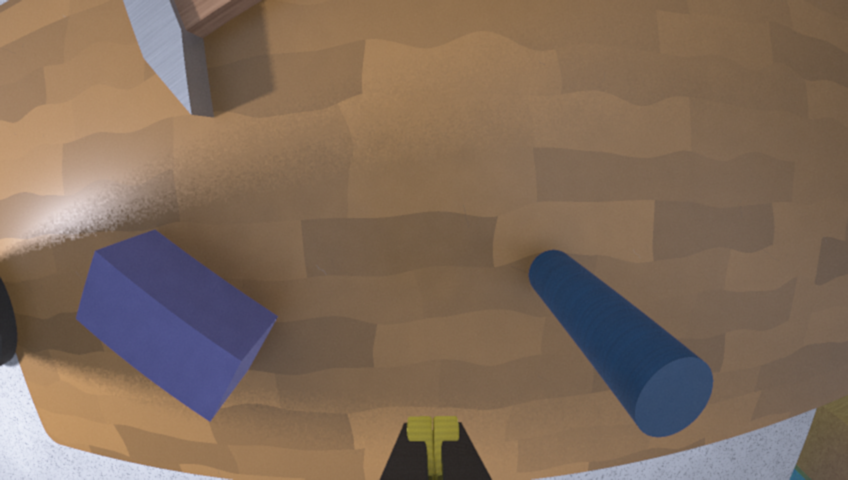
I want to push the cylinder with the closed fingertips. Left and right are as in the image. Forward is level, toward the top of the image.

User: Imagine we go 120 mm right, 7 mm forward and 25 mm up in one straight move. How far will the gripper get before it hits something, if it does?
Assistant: About 46 mm
